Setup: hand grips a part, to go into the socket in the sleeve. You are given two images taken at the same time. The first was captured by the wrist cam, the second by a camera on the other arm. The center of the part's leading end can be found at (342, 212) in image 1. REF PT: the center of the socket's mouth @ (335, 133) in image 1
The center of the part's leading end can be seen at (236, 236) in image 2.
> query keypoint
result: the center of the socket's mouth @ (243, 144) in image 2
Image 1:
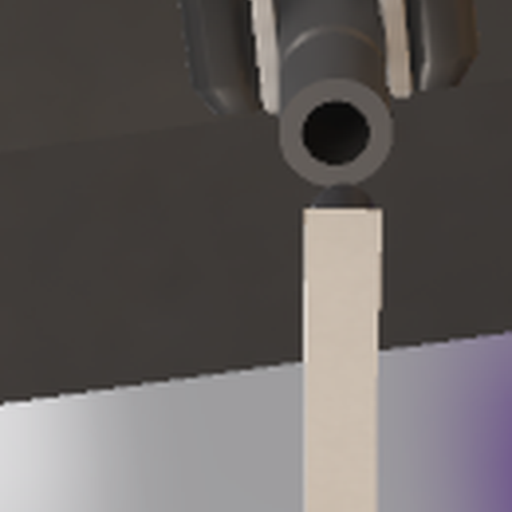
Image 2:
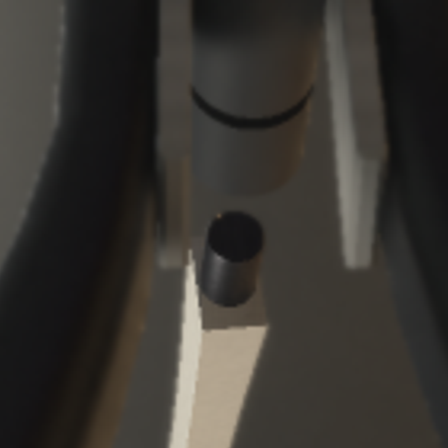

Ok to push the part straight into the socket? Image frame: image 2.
Not yet. Swing the part's rear end 2° right, pivoting on its tip. Then slide it straight in.
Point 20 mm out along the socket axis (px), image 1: (344, 285)
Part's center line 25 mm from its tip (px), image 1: (340, 445)
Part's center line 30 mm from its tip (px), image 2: (202, 420)
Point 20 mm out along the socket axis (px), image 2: (227, 301)
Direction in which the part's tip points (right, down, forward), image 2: [0.07, -0.58, -0.81]
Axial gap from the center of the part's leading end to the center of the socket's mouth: 11.0 mm
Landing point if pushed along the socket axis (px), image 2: (245, 145)
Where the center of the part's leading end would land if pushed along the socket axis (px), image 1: (337, 132)
